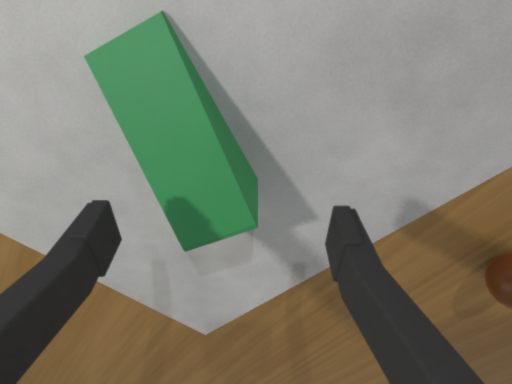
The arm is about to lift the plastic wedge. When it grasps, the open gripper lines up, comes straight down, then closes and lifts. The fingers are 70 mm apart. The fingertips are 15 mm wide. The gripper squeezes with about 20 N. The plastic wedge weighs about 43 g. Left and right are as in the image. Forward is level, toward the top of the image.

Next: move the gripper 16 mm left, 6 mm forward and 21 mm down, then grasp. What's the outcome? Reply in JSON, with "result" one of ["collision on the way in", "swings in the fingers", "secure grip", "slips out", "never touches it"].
{"result": "slips out"}
